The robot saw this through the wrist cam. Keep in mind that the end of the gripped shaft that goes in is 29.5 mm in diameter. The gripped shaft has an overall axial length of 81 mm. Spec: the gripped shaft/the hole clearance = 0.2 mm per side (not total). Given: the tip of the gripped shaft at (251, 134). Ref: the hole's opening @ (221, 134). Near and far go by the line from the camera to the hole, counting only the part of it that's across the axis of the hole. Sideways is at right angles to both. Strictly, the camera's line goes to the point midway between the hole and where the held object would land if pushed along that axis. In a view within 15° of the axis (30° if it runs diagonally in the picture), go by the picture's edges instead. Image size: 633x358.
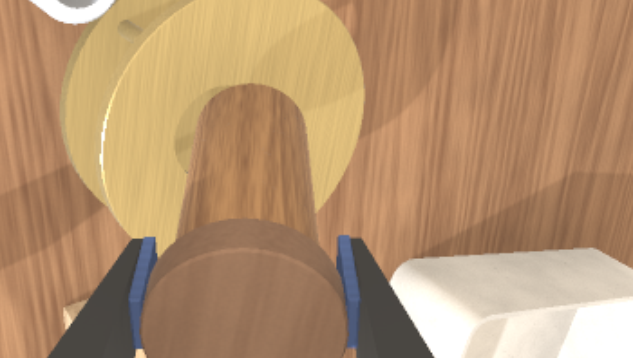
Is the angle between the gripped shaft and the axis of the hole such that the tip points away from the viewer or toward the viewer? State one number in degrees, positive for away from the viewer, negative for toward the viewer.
24

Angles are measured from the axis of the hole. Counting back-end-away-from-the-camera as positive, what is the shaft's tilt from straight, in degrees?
-24 degrees

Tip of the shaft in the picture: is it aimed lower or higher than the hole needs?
higher

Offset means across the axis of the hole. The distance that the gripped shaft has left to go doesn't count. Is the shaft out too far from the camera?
No

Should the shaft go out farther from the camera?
Yes
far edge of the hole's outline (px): (253, 157)
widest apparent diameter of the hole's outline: 103 px
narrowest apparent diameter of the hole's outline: 82 px
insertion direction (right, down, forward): [-0.52, -0.39, 0.76]
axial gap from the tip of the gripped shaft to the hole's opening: 18.9 mm
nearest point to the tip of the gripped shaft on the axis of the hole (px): (254, 159)
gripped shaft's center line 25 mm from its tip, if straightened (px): (304, 171)
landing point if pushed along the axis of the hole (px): (217, 111)
